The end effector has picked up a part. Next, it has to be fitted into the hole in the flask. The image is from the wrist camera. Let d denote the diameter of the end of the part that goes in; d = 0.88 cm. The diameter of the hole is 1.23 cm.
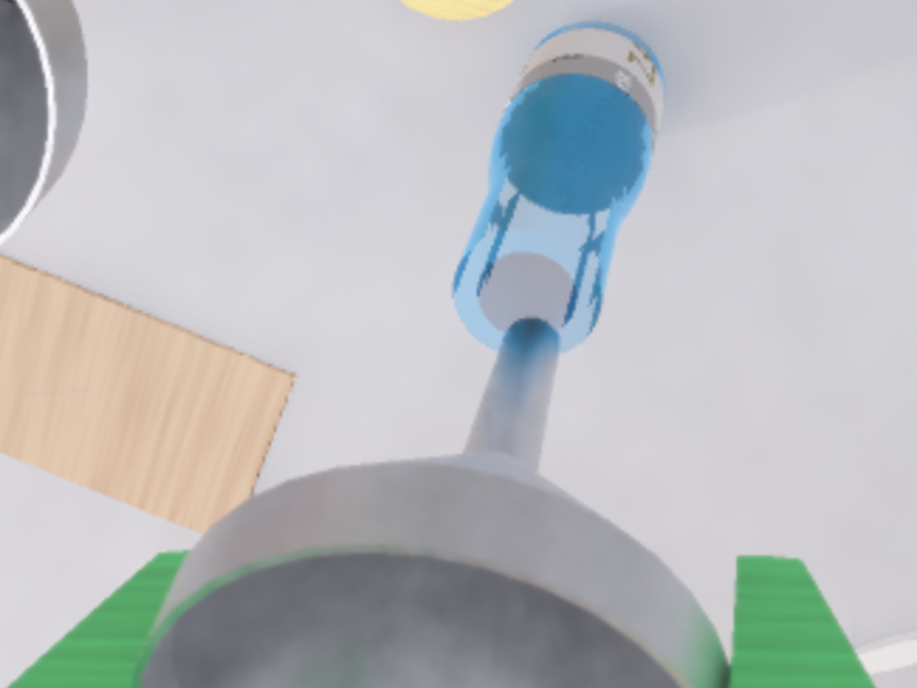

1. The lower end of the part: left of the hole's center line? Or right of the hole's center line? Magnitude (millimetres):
Right, 2.2 mm
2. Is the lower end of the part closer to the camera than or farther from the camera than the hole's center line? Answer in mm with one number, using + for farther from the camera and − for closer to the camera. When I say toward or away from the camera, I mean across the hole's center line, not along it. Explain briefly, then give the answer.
Tip at [532, 341], hole at [526, 296]
Gap along the axis ≈ 1.5 mm
Pushed straight in, it lands at [534, 335]
Its miss has a component of 35.7 px farther from the camera
Scale that way ≈ 6.91 px/mm
Offset = 35.7 / 6.91 = 5.2 mm
=> 5.2
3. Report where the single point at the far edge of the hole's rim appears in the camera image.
[515, 336]
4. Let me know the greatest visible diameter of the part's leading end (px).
57 px
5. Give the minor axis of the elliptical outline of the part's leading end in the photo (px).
47 px
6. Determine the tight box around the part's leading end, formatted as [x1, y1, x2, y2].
[504, 316, 560, 365]
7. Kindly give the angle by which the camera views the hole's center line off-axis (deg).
31°
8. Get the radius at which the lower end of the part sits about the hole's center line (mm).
5.6 mm
